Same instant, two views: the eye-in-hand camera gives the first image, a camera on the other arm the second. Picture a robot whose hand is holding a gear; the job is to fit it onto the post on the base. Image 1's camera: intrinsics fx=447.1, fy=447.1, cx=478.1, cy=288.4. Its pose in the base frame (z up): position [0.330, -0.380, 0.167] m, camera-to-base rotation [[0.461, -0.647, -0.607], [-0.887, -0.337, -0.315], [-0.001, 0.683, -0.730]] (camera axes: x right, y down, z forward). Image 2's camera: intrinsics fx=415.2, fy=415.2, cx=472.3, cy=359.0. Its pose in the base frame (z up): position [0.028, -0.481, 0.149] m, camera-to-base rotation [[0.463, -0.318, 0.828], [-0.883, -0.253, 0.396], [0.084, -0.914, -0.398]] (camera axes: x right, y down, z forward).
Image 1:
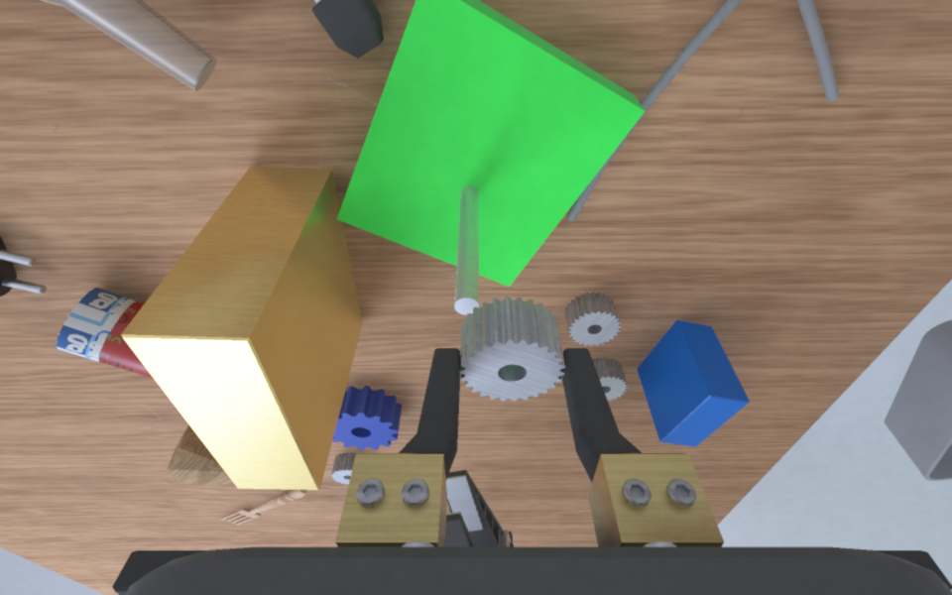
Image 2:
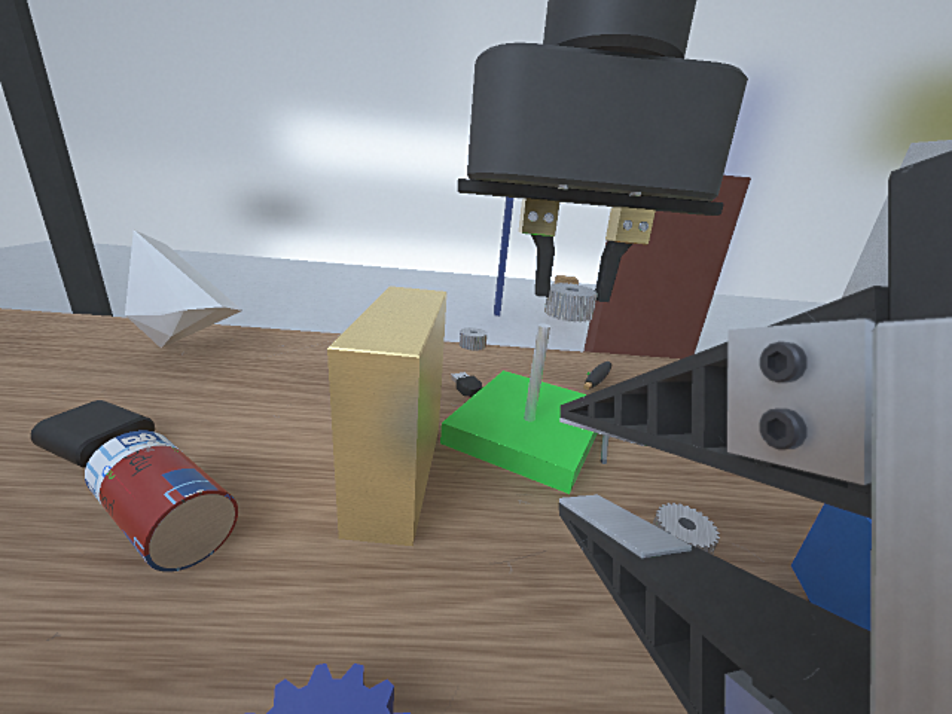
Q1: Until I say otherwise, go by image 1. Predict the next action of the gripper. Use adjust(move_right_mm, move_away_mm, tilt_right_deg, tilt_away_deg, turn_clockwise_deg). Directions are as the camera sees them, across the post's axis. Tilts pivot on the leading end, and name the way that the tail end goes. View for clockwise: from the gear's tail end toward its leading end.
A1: adjust(-11.9, -1.3, 0, -1, 0)
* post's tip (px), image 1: (466, 306)
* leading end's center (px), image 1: (509, 330)
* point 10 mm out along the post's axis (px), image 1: (466, 332)
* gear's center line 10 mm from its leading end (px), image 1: (511, 359)
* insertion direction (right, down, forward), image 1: [0.00, -0.68, 0.73]
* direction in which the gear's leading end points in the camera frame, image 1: [0.00, -0.70, 0.71]
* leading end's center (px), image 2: (568, 314)
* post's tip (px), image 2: (544, 325)
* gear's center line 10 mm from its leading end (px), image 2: (571, 296)
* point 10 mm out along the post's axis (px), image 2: (547, 308)
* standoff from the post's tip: 8.1 mm
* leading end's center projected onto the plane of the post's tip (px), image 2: (565, 327)
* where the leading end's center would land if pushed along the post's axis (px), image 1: (508, 308)
